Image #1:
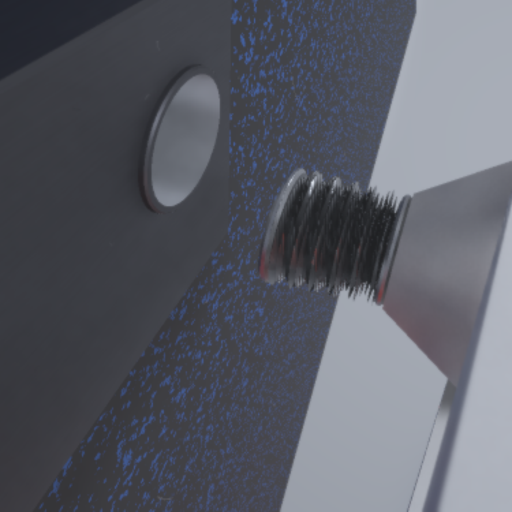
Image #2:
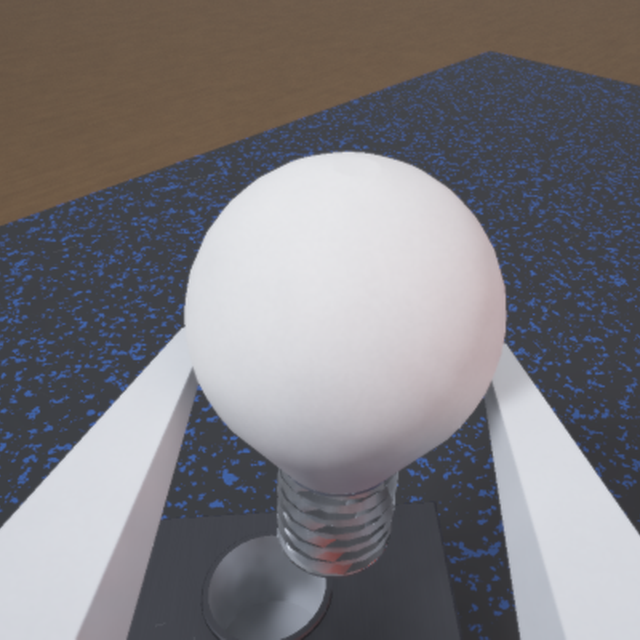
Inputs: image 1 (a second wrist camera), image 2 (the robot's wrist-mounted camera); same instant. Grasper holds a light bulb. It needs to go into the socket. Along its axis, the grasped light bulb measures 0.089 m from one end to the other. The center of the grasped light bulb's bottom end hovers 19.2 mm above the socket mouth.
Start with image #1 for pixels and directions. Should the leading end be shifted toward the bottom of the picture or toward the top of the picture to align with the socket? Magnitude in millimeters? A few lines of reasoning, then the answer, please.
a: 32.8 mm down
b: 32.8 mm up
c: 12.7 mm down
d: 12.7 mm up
Leading end at [279, 222], socket at [189, 140]
Gap along the axis ≈ 19.2 mm
Pushed straight in, it lands at [187, 203]
Its miss has a component of 62.4 px toward the bottom of the picture
Scale that way ≈ 4.91 px/mm
Offset = 62.4 / 4.91 = 12.7 mm
Answer: d
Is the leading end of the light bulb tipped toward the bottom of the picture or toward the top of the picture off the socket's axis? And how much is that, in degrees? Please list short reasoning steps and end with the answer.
Leading end at [279, 222]
30 mm back along its center line: [416, 254]
If it were straight, that would be at [416, 252]
The difference has a component of 2.4 px toward the bottom of the picture
At about 4.57 px/mm, that's 2.4 / 4.57 = 0.5 mm
Its tail end leans asin(0.5 / 30) = 1° that way, so its leading end points toward the top of the picture
Answer: 1 degree up
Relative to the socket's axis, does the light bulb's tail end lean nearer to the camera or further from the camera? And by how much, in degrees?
2 degrees further
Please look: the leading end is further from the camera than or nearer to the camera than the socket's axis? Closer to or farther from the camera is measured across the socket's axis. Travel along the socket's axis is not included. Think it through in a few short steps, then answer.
Image #1: leading end at [279, 222], socket at [189, 140]
Image #2: leading end at [334, 530], socket at [267, 585]
Let g be the gap along the axis, d the offset away from image #1's camera, and s the offset downward in image #1
s ≈ 12.7 mm
In image #1 it looks 21.0 mm out along the axis: 0.93 g + 0.37 d - 0.02 s = 21.0
In image #2 it looks 15.4 mm across the axis (right is positive): 0.71 d + 0.7 s = 15.4
Solving: g = 19.2 mm, d = 9.2 mm
Answer: further
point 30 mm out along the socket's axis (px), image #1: [338, 173]
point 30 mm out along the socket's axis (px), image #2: [263, 496]
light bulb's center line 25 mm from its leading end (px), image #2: [339, 447]
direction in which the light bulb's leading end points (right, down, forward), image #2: [-0.08, 0.89, 0.44]
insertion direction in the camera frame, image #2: [-0.05, 0.89, 0.46]
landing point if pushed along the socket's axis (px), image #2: [333, 585]
